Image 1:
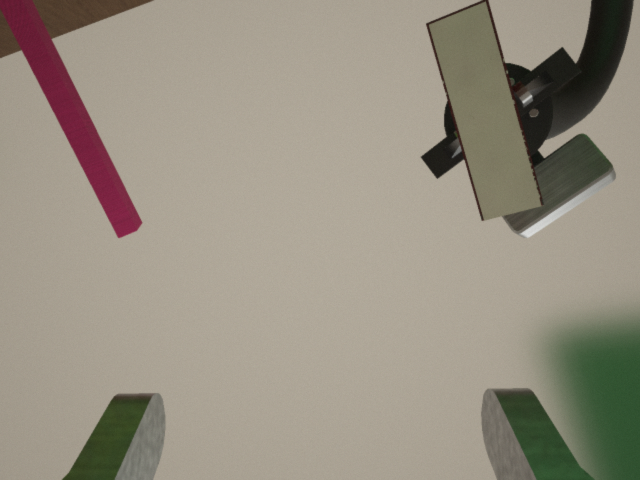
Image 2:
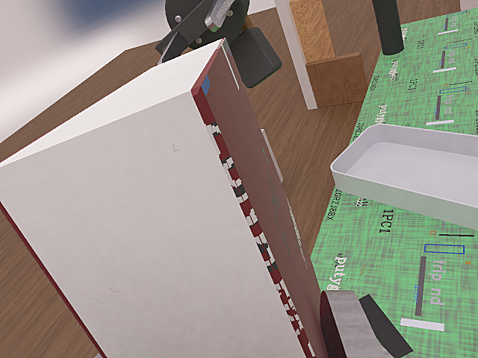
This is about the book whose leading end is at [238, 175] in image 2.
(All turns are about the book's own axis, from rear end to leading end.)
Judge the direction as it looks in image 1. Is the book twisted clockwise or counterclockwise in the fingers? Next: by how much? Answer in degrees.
clockwise, 21°
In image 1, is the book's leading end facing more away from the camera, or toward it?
toward
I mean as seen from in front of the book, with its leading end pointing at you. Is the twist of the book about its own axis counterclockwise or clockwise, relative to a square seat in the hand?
clockwise
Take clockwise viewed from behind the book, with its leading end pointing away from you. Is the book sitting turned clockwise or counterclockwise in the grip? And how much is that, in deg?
counterclockwise, 21°
